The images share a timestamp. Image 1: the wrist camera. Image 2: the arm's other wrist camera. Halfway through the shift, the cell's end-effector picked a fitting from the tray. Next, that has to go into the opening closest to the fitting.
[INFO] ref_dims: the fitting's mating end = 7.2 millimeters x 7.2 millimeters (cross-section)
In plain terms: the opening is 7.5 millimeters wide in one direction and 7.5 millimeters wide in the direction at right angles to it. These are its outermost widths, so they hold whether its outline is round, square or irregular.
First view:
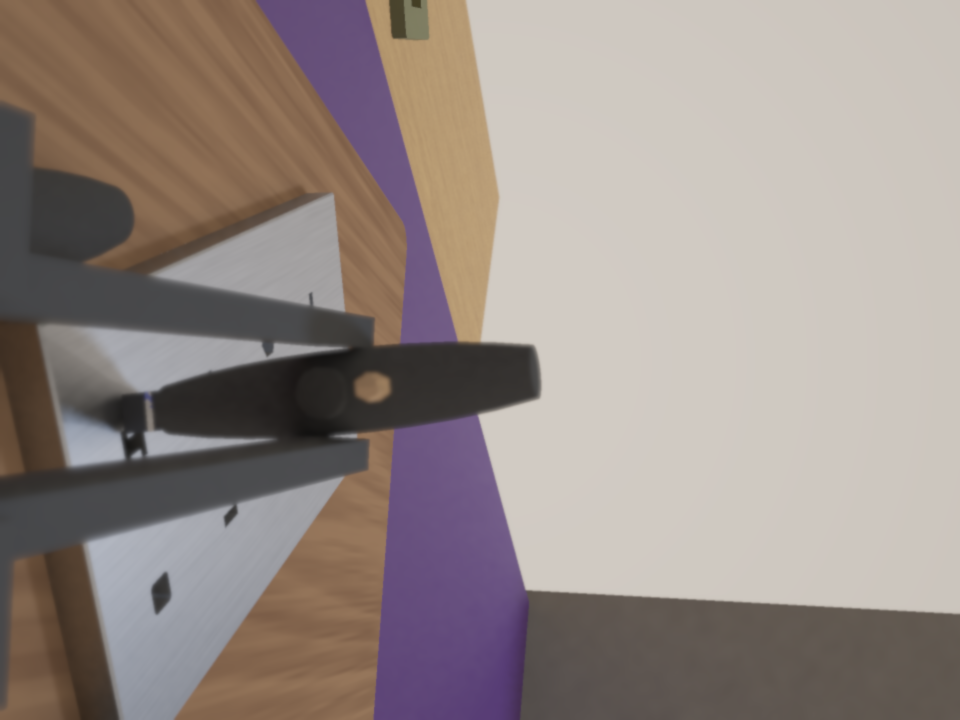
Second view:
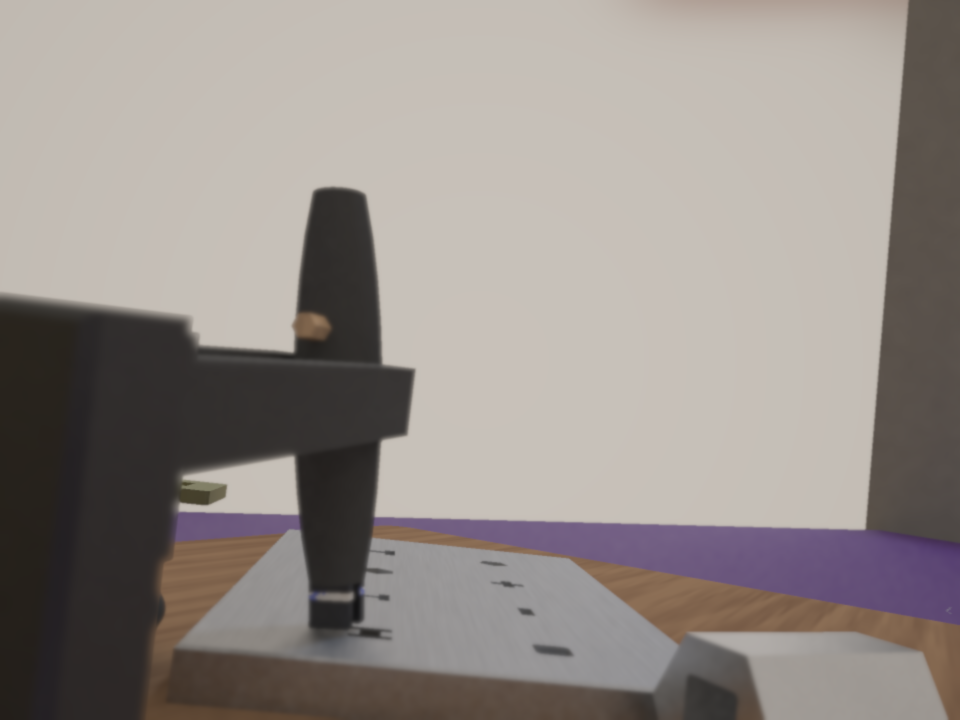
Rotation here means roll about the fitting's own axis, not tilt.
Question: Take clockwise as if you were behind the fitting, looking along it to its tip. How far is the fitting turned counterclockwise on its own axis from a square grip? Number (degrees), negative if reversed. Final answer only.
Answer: 0
